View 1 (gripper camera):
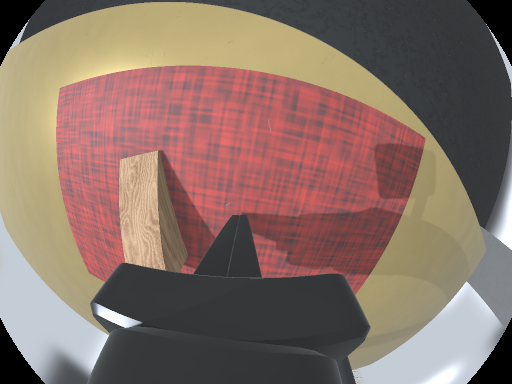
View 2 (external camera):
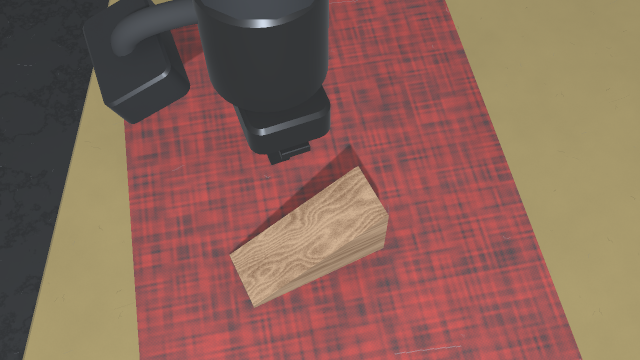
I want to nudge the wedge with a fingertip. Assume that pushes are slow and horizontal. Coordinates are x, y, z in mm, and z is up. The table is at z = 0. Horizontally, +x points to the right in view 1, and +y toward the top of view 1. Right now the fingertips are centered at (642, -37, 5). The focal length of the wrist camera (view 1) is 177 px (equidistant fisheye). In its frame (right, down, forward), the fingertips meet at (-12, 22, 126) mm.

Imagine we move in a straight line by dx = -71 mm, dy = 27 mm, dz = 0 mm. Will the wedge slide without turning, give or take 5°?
No.

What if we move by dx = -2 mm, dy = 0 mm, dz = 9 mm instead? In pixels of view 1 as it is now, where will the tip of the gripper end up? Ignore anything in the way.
(236, 228)
